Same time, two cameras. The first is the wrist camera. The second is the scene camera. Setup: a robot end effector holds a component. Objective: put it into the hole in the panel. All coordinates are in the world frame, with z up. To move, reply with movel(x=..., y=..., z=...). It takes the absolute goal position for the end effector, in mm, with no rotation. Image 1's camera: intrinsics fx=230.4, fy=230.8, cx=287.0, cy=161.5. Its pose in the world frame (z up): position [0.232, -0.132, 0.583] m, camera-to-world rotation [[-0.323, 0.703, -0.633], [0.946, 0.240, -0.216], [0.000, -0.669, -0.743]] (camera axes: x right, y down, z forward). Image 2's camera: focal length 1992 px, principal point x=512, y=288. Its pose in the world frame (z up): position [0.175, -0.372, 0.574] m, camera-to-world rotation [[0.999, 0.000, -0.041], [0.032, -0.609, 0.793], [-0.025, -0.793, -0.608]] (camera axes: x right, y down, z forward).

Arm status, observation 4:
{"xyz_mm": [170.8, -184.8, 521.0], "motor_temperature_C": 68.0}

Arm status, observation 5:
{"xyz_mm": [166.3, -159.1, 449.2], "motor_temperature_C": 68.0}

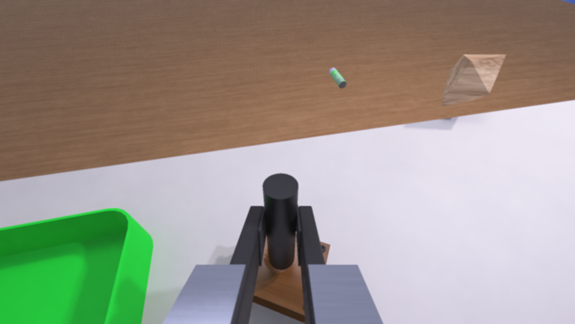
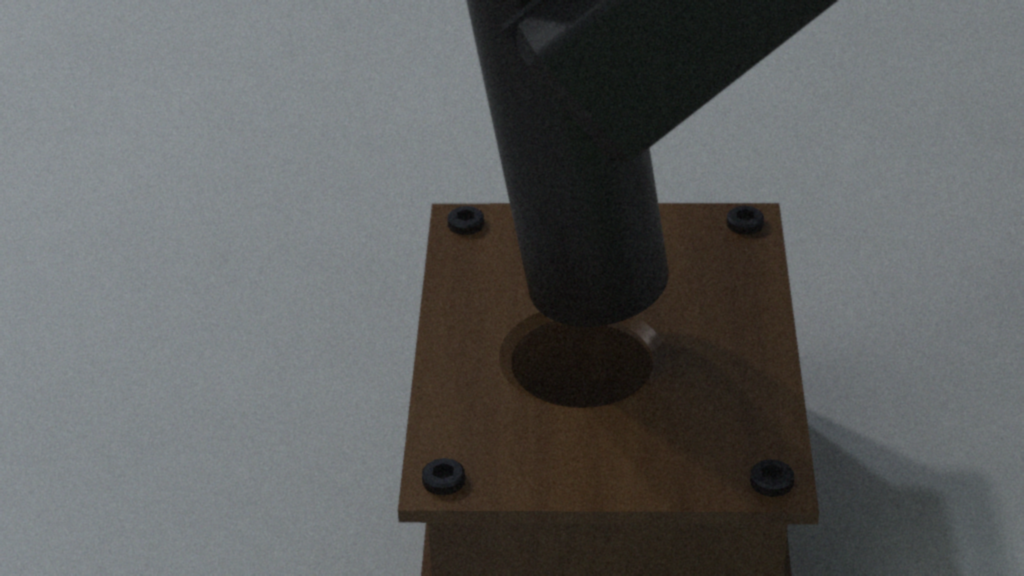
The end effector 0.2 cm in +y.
movel(x=166.3, y=-157.1, z=449.2)
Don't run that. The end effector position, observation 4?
[170.8, -184.8, 521.0]
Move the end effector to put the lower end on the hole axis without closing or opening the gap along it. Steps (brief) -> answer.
Now at [166.3, -159.1, 449.2]
Move by [-2.3, -3.6, 0.0]
x: 166.3 - 2.3 = 164.0
y: -159.1 - 3.6 = -162.7
z: 449.2 + 0.0 = 449.2
Answer: movel(x=164.0, y=-162.7, z=449.2)
